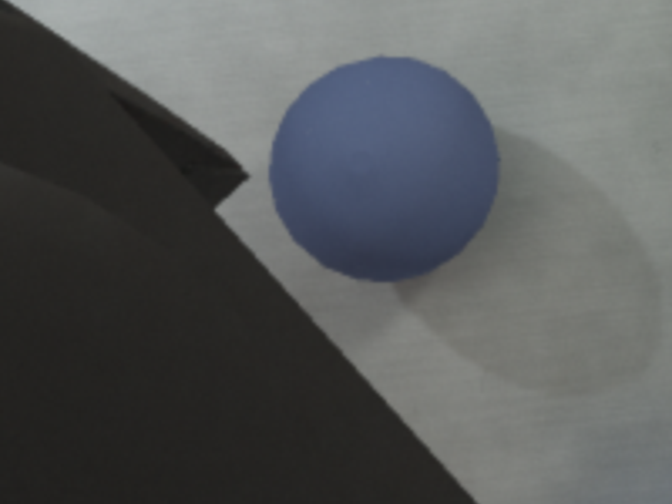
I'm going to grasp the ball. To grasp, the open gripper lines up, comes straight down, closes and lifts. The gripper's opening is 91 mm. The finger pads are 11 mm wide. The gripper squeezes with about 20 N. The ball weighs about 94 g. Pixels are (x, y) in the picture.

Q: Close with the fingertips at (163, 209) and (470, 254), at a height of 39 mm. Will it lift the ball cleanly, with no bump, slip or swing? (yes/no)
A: no
